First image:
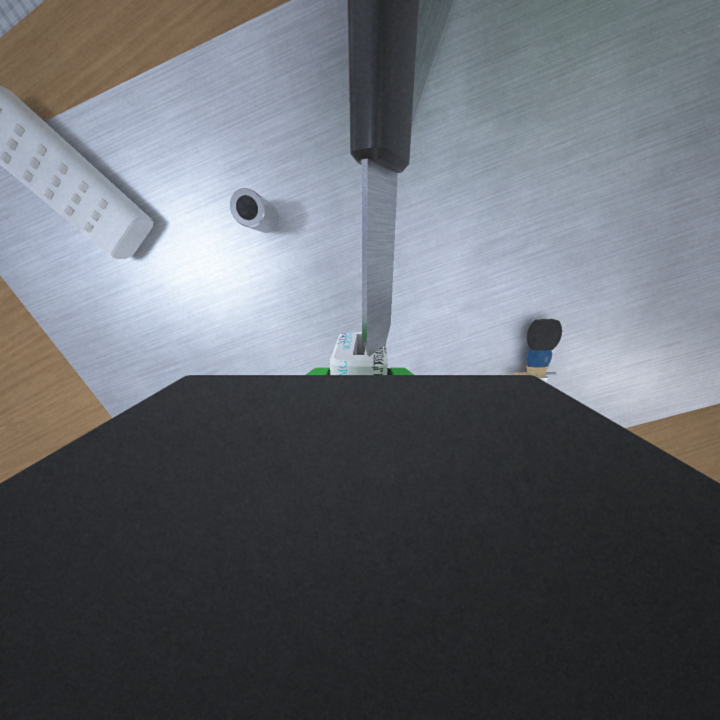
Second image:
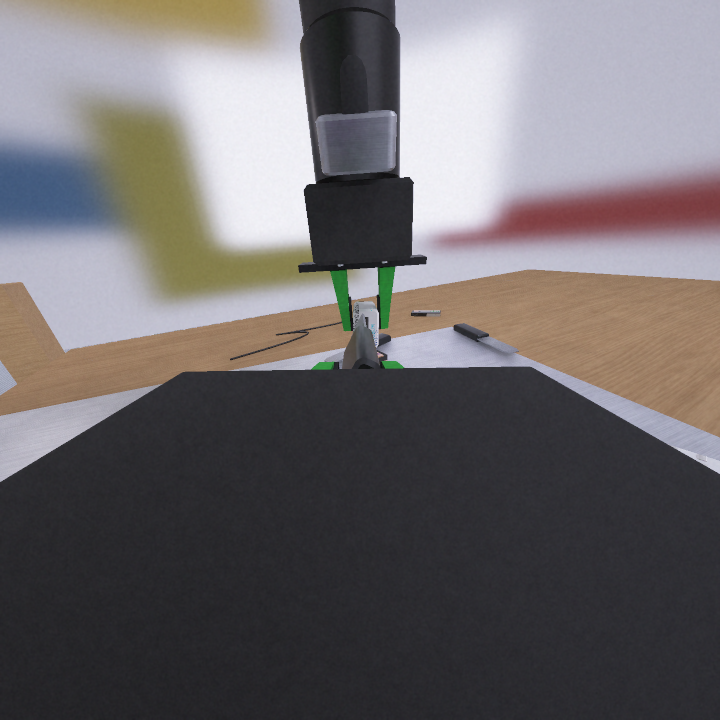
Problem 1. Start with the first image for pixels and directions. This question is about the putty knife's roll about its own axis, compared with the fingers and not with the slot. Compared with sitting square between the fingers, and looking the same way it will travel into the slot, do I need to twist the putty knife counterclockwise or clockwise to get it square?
counterclockwise
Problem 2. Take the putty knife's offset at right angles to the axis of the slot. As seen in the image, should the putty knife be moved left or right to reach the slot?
Left
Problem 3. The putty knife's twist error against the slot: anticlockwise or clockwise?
The twist error is clockwise.
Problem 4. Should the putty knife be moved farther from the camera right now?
Yes
